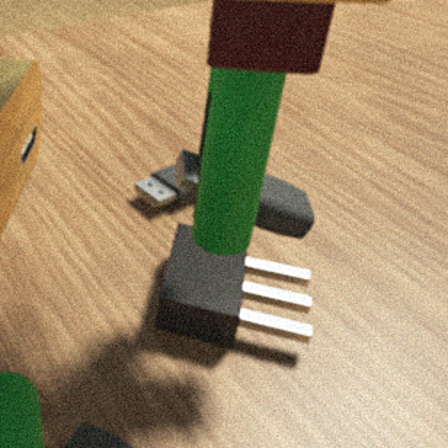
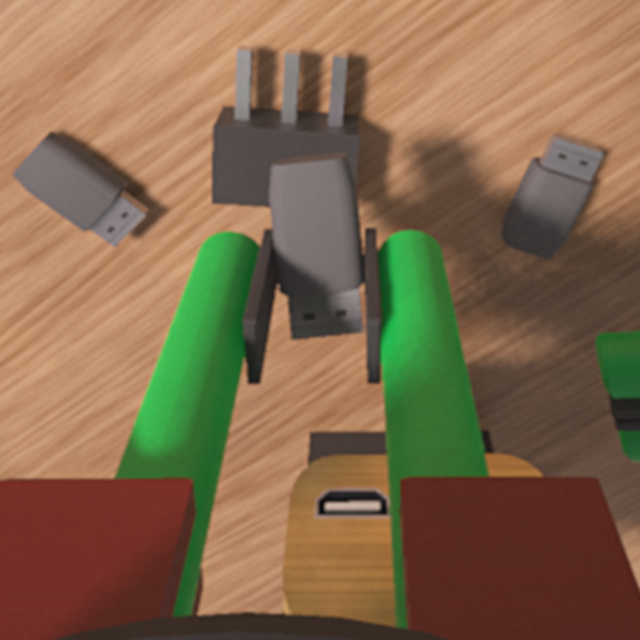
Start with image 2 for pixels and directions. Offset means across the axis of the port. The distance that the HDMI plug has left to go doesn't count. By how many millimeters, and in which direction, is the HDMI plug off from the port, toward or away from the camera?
4.2 mm away from the camera
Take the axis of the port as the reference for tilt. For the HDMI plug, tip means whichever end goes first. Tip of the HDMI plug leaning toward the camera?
Yes
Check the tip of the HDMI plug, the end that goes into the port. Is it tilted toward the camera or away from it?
Toward the camera
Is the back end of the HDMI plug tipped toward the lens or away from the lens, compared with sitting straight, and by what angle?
Away from the lens, 19°
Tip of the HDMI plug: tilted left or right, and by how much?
Right by 5°
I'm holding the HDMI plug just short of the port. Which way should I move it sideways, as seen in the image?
Right.
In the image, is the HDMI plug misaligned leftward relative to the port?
Yes
